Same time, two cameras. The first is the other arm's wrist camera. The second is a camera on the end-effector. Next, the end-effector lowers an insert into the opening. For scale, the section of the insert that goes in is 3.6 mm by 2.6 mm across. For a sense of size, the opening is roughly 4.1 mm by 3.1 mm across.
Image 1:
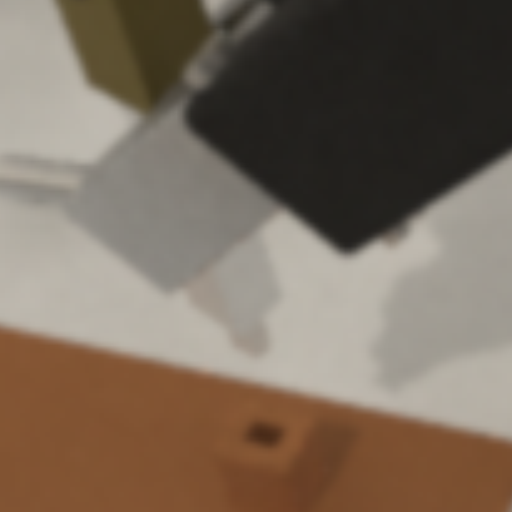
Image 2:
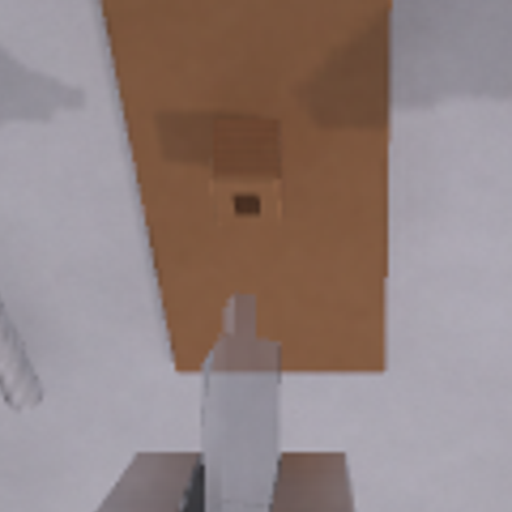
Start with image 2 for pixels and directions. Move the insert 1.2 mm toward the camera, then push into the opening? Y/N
No. That move goes the wrong way. Tilt the insert's rear end 2.3° left and 4.3° toward the camera, pivoting on its tip. Turn it 22.5° counterclockwise, as seen from its rear end. Shift the insert 1.2 mm away from the camera. Then slide it straight in.
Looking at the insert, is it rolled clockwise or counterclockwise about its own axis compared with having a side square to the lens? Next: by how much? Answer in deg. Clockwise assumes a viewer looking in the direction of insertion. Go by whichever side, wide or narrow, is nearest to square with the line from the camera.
Can't tell exactly from this view: somewhere between 63.0° clockwise and 11.0° clockwise. A closer look or another angle would help.
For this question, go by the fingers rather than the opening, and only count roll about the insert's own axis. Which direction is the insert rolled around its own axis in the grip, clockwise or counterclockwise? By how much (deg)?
Can't tell exactly from this view: probably between 43.0° clockwise and 3.0° clockwise. I'd look again from closer, or from another side.
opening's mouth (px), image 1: (264, 434)
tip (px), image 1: (253, 345)
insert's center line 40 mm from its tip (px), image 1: (147, 51)
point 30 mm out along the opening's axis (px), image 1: (218, 238)
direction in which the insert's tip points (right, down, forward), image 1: [0.19, 0.67, 0.71]
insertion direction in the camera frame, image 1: [0.11, 0.68, 0.72]
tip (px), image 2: (240, 301)
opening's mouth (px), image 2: (246, 205)
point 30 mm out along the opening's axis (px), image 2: (233, 424)
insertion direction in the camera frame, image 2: [0.01, -0.83, 0.56]
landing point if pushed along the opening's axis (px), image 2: (246, 198)
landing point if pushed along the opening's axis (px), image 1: (274, 437)
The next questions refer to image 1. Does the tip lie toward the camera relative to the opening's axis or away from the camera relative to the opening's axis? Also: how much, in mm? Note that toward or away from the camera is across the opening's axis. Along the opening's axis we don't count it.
toward, 0.8 mm
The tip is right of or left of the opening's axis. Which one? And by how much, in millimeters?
right, 1.0 mm
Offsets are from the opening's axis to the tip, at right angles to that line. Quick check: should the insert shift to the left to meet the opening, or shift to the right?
It should shift to the left.
